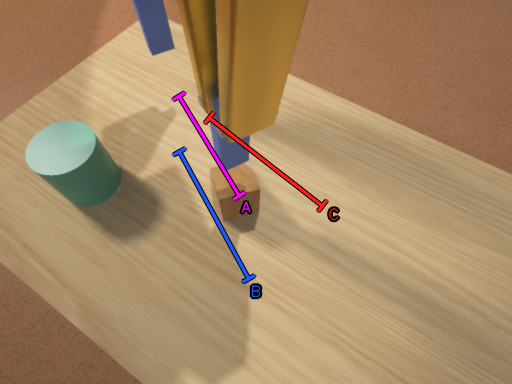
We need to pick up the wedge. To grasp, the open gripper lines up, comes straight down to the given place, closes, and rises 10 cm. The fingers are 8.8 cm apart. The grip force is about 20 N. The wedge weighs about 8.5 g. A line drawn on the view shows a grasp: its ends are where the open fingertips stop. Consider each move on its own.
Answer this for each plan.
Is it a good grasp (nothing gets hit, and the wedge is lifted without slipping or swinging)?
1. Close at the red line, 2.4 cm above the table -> No.
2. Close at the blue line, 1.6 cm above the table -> No.
